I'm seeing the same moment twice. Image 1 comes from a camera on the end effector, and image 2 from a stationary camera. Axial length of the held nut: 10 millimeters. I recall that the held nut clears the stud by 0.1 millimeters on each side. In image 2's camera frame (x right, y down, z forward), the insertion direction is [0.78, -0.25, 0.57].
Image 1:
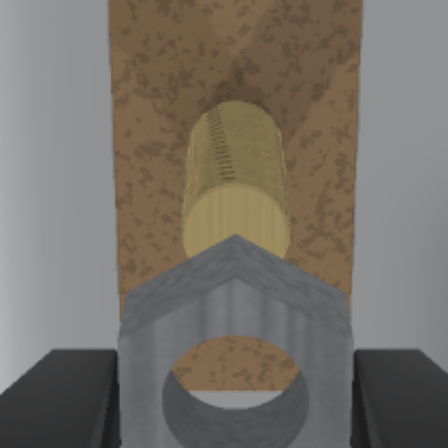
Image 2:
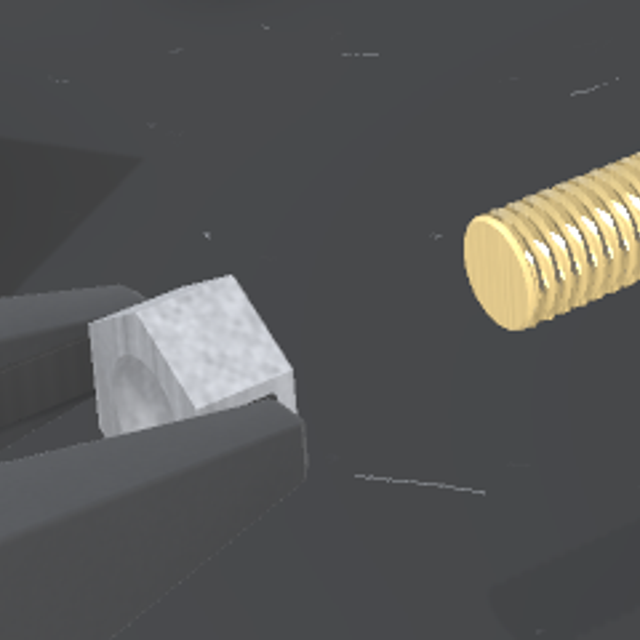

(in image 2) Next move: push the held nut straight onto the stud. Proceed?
Yes. It's lined up and straight, so push it straight on.
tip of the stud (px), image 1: (235, 234)
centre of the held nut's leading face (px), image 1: (235, 348)
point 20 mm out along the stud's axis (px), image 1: (235, 311)
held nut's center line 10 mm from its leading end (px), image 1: (235, 400)
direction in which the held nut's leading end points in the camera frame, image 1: [0.02, -0.42, 0.91]
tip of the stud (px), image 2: (495, 275)
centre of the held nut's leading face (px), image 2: (243, 379)
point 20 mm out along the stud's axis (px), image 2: (318, 348)
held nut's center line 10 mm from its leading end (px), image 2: (148, 418)
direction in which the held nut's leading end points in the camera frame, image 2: [0.78, -0.25, 0.57]
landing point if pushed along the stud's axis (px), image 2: (495, 275)
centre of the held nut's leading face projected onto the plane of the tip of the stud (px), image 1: (235, 234)
